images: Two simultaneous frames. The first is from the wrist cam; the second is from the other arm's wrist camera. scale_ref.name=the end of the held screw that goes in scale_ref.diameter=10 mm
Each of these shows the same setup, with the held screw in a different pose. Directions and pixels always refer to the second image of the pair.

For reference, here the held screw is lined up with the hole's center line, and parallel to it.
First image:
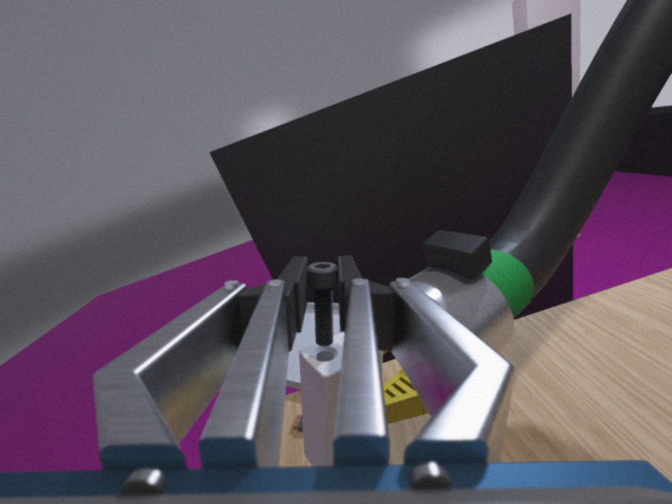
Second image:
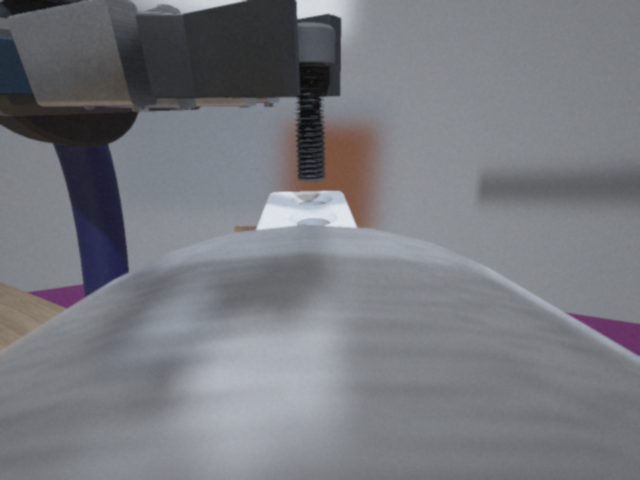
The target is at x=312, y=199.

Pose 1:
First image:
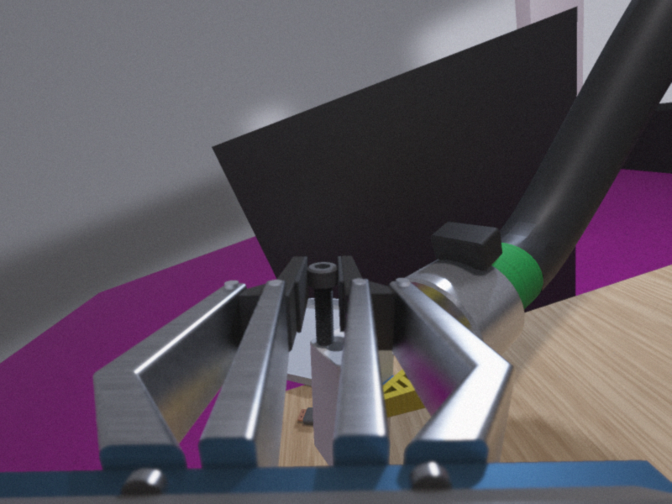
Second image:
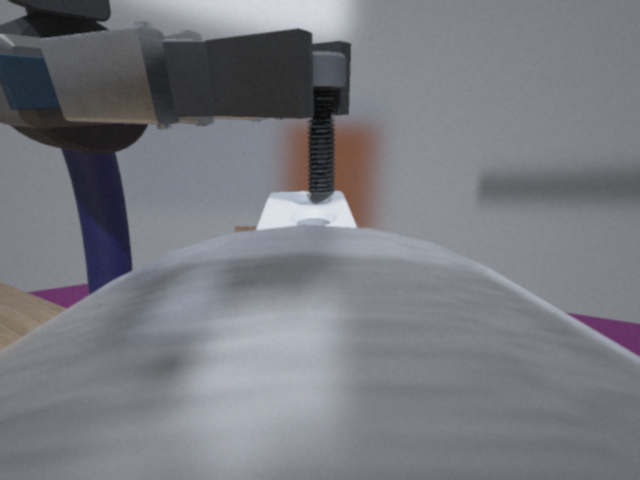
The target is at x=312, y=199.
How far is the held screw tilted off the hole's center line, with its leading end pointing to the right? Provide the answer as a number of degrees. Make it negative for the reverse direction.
0

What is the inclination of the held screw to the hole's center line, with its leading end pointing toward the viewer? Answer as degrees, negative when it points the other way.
+1

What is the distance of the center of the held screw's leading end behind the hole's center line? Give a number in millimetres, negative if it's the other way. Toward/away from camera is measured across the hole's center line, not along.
+4.9

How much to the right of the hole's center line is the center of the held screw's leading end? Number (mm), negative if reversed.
+3.5

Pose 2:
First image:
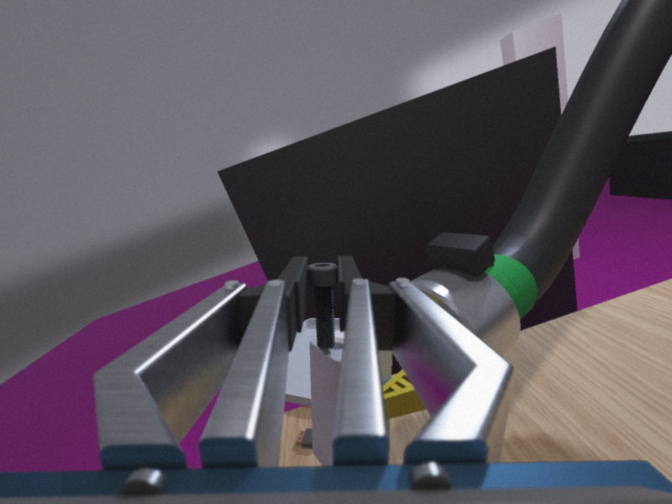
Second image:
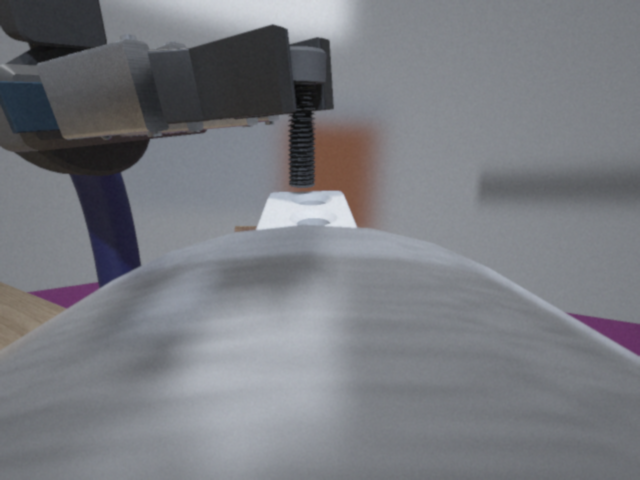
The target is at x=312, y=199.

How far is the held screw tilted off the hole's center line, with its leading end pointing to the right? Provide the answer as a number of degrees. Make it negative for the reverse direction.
-2

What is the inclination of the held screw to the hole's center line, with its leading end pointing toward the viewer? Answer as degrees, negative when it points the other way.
0

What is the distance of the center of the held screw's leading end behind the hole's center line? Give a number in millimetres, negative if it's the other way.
+8.3

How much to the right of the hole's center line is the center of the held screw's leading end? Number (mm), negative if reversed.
-3.4
